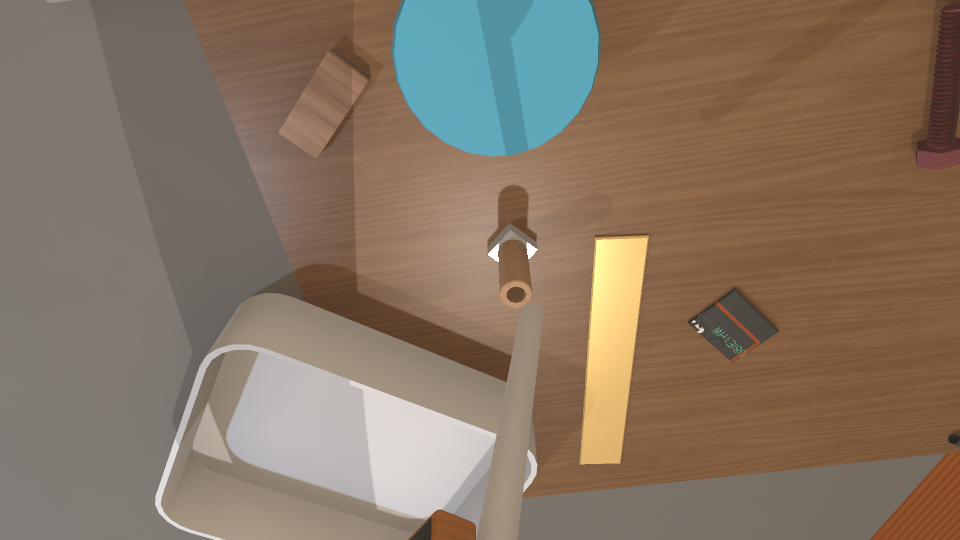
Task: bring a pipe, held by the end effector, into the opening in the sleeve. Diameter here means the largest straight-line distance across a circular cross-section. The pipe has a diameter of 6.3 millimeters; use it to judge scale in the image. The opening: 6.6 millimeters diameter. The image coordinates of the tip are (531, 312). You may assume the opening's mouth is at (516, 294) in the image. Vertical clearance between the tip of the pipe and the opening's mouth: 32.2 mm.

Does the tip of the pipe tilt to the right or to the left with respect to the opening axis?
right

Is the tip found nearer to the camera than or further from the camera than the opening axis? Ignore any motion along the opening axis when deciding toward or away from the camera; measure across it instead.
nearer

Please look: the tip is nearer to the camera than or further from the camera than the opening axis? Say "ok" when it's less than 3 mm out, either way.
nearer

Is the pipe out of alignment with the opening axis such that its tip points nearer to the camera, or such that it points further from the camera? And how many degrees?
further, 9°

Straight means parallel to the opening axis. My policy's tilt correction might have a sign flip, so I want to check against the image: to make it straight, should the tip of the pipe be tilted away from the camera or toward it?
The tip should be tilted toward the camera.
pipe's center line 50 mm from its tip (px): (513, 430)
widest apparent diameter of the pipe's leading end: 23 px
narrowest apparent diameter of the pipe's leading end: 20 px
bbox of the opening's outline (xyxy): [506, 286, 525, 302]
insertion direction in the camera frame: [0.00, -0.52, 0.85]
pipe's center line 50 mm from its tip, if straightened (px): (549, 459)
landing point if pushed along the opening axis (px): (525, 254)
